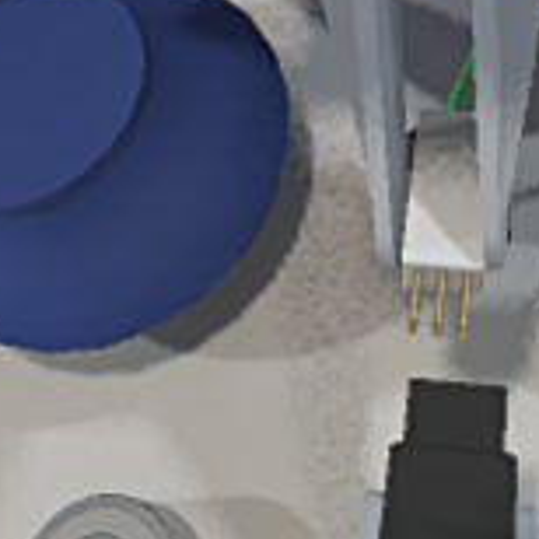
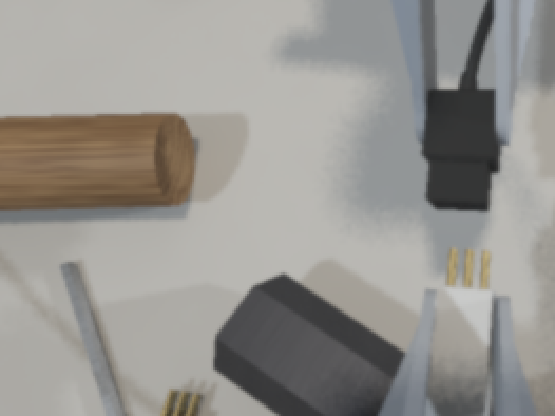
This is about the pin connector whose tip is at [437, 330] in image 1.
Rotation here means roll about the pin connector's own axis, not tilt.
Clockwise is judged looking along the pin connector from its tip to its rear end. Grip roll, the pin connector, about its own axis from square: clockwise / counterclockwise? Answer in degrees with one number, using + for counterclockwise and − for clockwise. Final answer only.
-11
